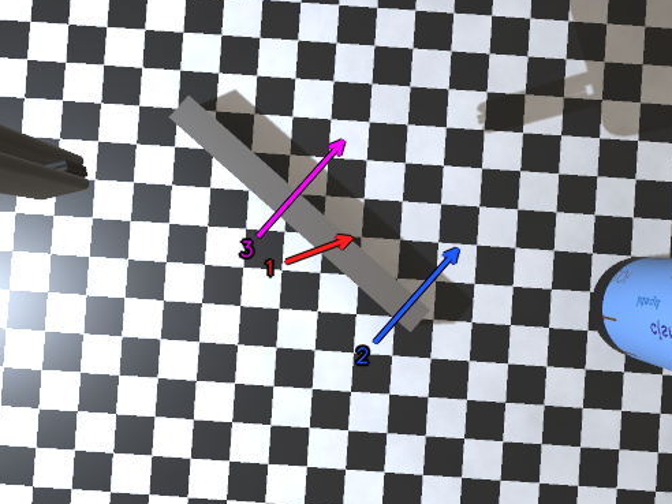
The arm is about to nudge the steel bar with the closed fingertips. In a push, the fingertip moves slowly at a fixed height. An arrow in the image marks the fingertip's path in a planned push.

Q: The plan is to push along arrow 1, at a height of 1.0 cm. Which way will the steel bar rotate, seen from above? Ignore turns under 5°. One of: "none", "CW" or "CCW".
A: CCW
